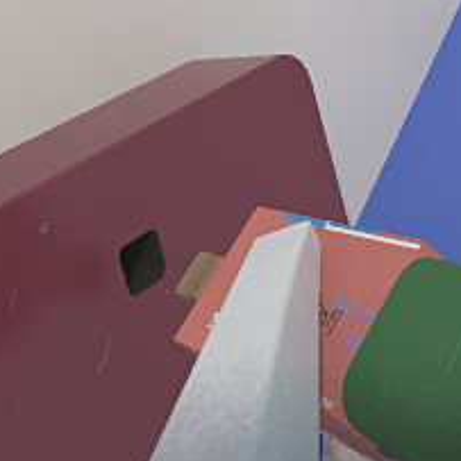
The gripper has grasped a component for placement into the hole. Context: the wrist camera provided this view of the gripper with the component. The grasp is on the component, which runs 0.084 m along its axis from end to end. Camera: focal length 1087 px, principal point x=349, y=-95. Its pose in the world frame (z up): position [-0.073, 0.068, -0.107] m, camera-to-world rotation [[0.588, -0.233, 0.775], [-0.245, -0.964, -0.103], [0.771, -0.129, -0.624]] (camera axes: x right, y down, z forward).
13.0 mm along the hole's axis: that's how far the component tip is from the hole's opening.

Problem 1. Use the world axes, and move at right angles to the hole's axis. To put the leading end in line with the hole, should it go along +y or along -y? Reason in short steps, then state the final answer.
Move down in the image ≈ -1.9 mm, along [-0.54, -0.84, 0.00]
Move farther from the camera ≈ -1.2 mm, along [0.84, -0.54, 0.00]
y: -1.9 × -0.84 + -1.2 × -0.54 = 2.2 mm
=> +y
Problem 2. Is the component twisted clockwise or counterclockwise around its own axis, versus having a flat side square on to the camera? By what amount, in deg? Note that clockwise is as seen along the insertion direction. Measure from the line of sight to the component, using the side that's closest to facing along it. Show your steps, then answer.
Across its leading end, its midline runs from x=189, y=304 to x=217, y=261
Square to the camera, that would run from x=194, y=307 to x=212, y=258
So it's rolled about 15° clockwise
=> Clockwise, 15°
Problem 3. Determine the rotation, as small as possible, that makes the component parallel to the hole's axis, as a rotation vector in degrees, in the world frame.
[4, 16, 0]
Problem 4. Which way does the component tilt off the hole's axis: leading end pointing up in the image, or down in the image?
Up
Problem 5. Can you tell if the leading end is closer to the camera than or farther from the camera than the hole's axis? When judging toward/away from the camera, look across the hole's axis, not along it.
Farther
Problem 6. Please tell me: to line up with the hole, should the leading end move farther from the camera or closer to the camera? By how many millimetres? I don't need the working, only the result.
Closer, 1.2 mm
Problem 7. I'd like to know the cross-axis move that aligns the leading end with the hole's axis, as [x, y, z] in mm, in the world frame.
[0.0, 2.3, 0.0]
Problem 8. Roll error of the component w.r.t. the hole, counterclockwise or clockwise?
Counterclockwise
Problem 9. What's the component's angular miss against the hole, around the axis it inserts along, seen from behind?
32 degrees counterclockwise
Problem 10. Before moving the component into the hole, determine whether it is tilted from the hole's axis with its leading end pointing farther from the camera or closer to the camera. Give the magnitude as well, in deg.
Farther, 16°
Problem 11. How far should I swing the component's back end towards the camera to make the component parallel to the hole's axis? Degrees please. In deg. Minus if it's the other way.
-16
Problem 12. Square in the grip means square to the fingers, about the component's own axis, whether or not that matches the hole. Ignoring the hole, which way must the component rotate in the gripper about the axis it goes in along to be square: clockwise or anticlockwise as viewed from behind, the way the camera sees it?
clockwise
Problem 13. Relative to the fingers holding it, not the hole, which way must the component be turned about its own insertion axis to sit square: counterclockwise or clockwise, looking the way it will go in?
Clockwise
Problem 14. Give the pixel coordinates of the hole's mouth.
x=143, y=262
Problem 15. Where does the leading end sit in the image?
x=203, y=283
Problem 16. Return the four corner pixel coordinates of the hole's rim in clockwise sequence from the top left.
x=118, y=251, x=155, y=227, x=167, y=273, x=131, y=298
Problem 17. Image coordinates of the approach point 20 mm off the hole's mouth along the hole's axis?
x=232, y=272
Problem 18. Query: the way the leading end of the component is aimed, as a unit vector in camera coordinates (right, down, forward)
[-0.56, 0.13, 0.82]
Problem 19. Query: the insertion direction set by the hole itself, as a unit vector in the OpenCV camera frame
[-0.77, 0.13, 0.62]
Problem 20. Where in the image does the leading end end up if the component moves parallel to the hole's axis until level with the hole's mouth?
x=147, y=275
